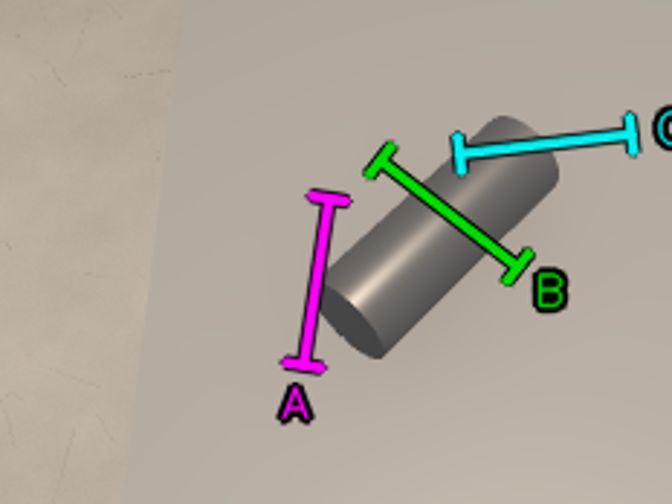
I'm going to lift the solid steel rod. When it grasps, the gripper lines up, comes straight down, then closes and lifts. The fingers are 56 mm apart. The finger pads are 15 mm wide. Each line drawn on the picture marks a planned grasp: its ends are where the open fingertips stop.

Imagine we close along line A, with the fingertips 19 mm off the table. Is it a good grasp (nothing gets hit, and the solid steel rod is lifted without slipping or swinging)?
No
